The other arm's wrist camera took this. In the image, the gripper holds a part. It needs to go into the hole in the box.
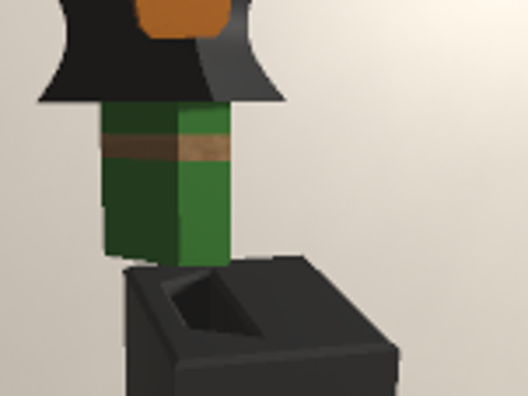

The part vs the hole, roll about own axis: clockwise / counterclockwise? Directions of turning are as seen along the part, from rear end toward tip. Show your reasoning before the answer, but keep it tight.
Across its tip, its midline runs from (141, 261) to (171, 257)
Matched to the hole, that would run from (136, 260) to (176, 258)
So it's rolled about 29° counterclockwise
Final answer: Counterclockwise
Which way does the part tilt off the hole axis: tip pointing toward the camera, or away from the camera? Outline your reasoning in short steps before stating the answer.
If it were straight, the part would be seen about 72° from end-on
It's seen about 83° from end-on
Its rear end leans 83 - 72 = 11° away from the camera, so its tip points toward the camera
Final answer: Toward
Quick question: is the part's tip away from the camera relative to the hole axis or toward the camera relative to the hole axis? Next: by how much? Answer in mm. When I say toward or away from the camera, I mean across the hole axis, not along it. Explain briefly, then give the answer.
Tip at (156, 259), hole at (204, 302)
Gap along the axis ≈ 7.0 mm
Pushed straight in, it lands at (157, 305)
Its miss has a component of 3.0 px toward the camera
Scale that way ≈ 2.31 px/mm
Offset = 3.0 / 2.31 = 1.3 mm
Final answer: Toward, 1.3 mm
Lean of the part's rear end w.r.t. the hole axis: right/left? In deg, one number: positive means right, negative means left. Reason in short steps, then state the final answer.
Tip at (156, 259)
20 mm back along its center line: (154, 118)
If it were straight, that would be at (154, 120)
The difference has a component of 1.1 px left
At about 7.19 px/mm, that's 1.1 / 7.19 = 0.2 mm
Its rear end leans asin(0.2 / 20) = 1° that way, so its tip points right
Final answer: -1
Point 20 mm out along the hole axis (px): (205, 168)
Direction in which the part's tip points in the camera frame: [0.00, 0.98, 0.21]
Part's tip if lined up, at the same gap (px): (205, 256)
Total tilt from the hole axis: 10 deg
